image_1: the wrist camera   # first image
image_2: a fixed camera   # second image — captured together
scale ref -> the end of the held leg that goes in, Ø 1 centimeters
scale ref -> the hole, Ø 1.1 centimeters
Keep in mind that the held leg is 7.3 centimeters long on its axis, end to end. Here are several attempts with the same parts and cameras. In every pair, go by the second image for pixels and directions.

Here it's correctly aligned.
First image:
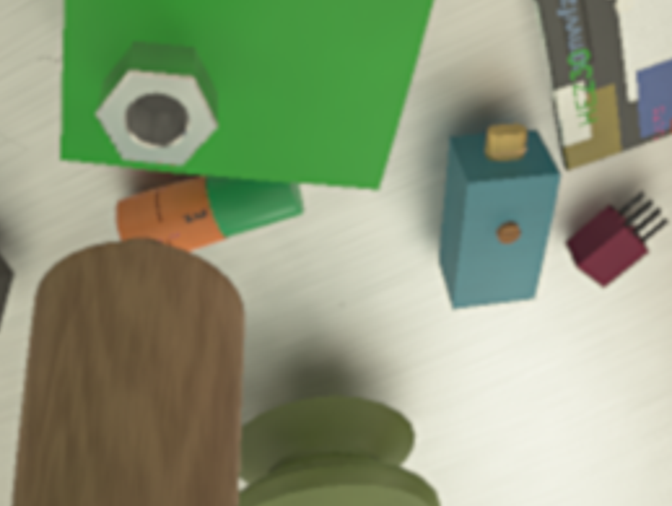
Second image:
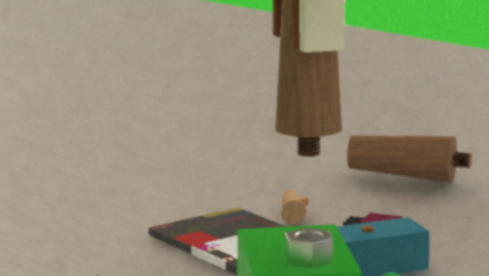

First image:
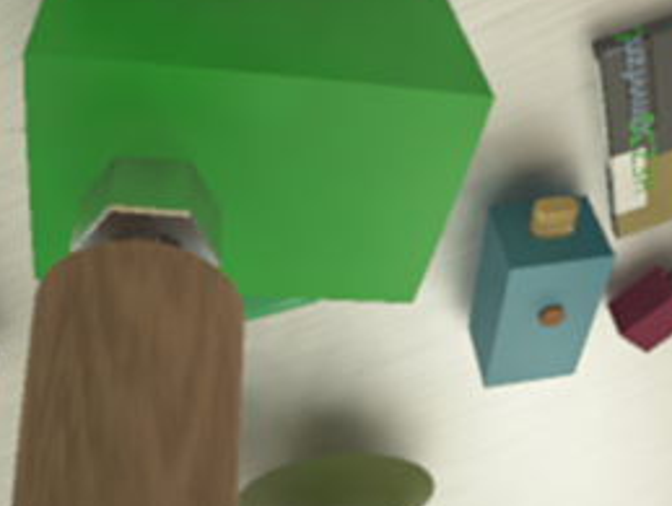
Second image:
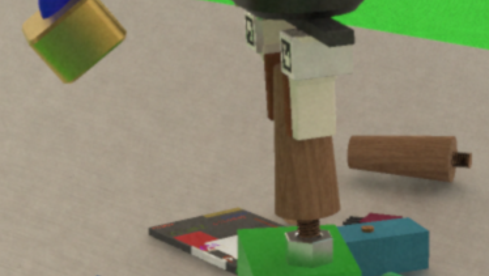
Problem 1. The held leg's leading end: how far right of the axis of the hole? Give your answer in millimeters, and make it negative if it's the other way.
0.1
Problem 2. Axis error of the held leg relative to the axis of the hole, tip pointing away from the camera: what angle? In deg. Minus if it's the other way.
1
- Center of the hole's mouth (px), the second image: (308, 235)
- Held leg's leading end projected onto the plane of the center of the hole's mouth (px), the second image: (309, 235)

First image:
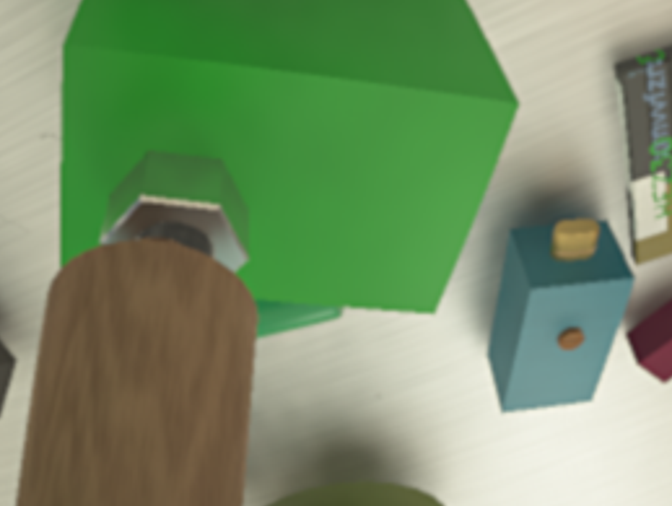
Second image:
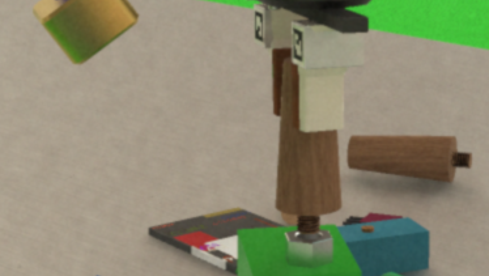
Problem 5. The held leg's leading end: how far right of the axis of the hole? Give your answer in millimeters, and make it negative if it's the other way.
-0.1
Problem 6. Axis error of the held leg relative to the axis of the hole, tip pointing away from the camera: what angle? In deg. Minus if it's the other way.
0
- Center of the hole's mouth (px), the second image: (308, 235)
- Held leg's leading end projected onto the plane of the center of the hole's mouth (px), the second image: (308, 236)
